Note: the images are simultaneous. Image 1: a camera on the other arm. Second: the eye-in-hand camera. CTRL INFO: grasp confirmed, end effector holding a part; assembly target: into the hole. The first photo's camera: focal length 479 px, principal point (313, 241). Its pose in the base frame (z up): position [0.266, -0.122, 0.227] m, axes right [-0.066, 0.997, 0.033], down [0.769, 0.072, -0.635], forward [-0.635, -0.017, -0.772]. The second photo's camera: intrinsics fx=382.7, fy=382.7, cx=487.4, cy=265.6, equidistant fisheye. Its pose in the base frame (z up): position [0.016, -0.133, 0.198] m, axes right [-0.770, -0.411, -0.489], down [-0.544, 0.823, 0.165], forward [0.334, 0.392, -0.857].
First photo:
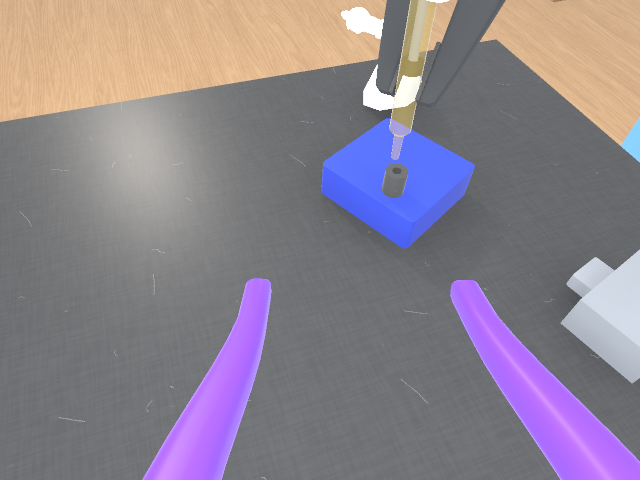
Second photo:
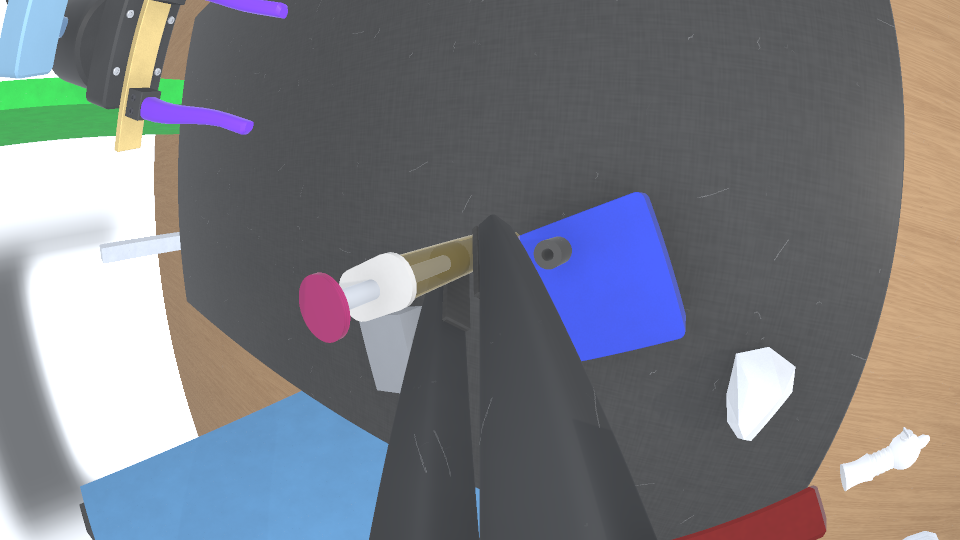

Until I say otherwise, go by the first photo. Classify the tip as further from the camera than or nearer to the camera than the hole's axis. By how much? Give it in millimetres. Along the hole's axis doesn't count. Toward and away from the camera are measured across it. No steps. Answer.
11.3 mm nearer
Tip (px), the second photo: (515, 237)
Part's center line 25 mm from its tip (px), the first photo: (402, 116)
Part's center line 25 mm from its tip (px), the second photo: (489, 246)
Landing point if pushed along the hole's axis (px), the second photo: (533, 233)
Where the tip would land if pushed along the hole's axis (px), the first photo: (389, 182)
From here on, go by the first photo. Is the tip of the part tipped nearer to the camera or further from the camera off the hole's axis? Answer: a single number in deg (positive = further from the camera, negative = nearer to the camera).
-4.2
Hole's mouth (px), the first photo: (397, 170)
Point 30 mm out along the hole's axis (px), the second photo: (519, 265)
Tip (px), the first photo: (394, 157)
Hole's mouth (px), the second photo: (547, 254)
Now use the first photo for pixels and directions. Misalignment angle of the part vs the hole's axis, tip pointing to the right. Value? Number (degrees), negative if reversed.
1.3
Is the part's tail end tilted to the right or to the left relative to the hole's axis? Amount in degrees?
1.3° left
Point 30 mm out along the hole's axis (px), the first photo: (406, 128)
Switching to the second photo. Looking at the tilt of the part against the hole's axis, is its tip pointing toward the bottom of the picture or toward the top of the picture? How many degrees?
2.9° up
